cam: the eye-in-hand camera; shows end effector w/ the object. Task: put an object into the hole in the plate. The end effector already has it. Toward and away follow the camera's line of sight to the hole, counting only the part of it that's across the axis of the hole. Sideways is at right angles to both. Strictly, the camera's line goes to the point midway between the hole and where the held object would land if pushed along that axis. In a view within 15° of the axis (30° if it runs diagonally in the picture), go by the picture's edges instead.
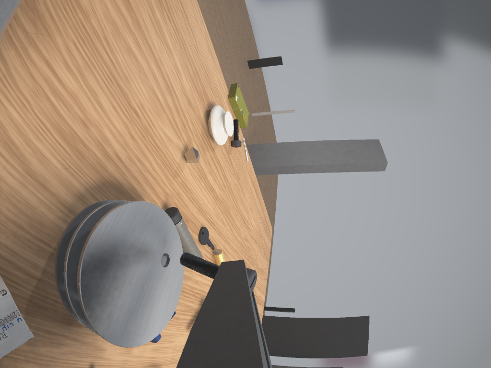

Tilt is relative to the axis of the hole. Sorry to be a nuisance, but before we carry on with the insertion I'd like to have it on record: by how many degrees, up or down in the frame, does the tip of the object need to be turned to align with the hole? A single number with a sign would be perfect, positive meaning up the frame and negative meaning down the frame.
-14°
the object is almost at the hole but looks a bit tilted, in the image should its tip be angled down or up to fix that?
its tip should be angled down.
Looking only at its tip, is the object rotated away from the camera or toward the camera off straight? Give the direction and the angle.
Away from the camera, 4°
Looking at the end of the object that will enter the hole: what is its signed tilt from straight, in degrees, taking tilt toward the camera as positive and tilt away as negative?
-4°
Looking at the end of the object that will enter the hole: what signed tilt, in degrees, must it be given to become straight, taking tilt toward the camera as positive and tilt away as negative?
4°
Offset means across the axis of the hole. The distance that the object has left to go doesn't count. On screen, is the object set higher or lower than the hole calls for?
higher
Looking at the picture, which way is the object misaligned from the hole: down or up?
Up
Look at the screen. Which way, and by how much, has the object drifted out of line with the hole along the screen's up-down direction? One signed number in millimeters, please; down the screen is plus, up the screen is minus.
-3.7 mm
